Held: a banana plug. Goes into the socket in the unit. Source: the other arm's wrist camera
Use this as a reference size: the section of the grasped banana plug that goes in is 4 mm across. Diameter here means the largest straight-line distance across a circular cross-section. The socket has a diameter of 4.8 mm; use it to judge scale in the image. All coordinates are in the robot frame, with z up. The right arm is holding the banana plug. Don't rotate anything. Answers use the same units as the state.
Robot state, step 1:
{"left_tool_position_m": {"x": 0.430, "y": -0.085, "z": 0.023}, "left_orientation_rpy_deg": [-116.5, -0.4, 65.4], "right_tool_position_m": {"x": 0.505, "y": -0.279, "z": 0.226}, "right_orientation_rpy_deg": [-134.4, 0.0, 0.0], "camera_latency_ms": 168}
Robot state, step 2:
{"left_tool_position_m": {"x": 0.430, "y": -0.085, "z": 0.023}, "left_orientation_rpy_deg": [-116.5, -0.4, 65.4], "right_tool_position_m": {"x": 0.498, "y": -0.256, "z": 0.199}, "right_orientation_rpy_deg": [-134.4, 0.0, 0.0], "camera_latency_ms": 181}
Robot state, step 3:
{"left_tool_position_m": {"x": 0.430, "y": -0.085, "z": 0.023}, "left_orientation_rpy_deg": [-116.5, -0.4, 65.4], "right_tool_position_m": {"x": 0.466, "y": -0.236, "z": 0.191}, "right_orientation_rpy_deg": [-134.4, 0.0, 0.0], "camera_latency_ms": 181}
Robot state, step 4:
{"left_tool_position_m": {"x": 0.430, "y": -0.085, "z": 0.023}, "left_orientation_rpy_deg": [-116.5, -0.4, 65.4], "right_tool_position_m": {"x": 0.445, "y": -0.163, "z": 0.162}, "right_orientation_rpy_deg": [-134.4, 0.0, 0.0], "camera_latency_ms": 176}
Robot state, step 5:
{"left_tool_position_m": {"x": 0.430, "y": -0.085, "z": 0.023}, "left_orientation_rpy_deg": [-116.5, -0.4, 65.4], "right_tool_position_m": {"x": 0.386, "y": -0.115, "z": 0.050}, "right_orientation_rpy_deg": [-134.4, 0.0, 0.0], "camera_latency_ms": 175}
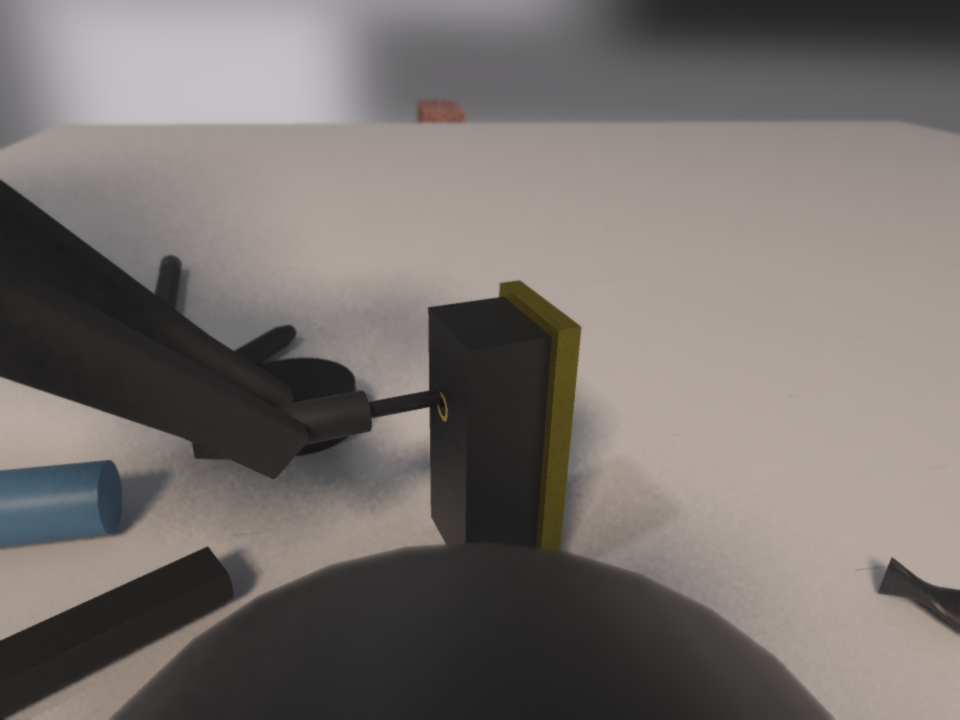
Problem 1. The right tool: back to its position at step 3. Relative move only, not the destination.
{"x": 0.080, "y": -0.121, "z": 0.141}
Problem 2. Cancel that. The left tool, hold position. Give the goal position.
{"x": 0.430, "y": -0.085, "z": 0.023}
